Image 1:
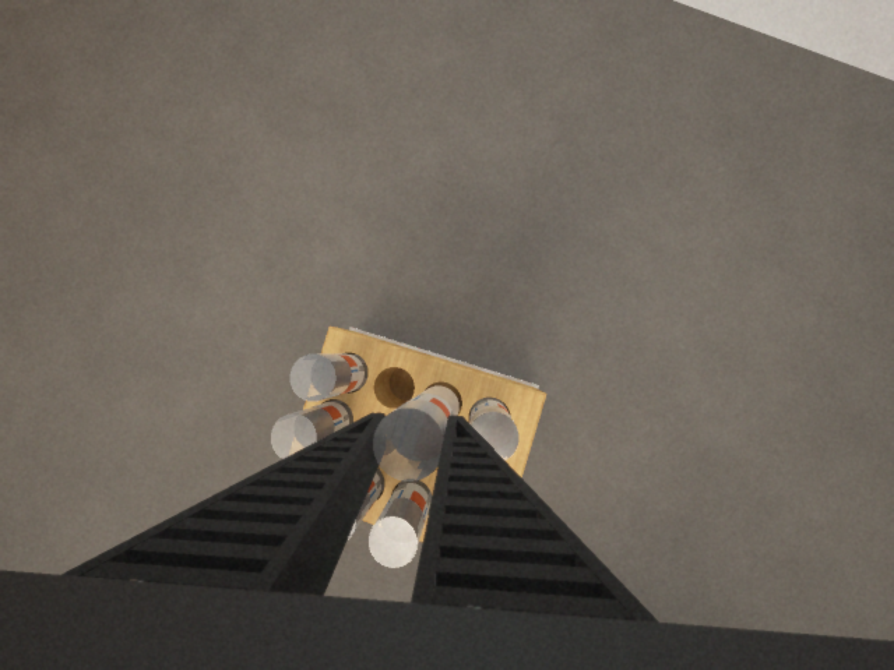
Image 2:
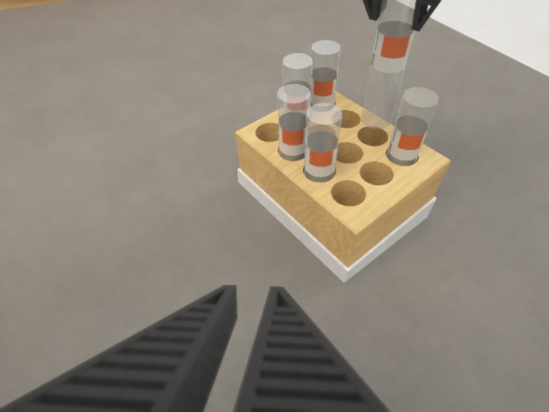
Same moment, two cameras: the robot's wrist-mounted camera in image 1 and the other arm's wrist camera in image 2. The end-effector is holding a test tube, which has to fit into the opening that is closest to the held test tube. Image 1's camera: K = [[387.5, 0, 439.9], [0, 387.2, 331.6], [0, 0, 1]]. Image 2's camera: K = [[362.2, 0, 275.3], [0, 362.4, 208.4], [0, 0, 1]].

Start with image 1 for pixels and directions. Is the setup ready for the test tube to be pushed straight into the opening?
Yes. It's lined up and straight, so push it straight in.
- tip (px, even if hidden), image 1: (438, 406)
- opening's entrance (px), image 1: (441, 402)
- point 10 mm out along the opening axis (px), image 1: (439, 405)
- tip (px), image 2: (376, 120)
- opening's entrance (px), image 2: (372, 135)
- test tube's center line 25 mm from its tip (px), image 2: (383, 85)
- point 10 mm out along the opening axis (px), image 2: (375, 123)
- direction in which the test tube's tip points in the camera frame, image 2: [0.04, 0.63, 0.78]
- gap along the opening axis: 12.6 mm
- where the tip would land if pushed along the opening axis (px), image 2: (372, 135)
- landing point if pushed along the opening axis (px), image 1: (441, 403)

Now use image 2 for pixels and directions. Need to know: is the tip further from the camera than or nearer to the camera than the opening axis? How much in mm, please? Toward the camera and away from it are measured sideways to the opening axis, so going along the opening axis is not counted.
0.0 mm
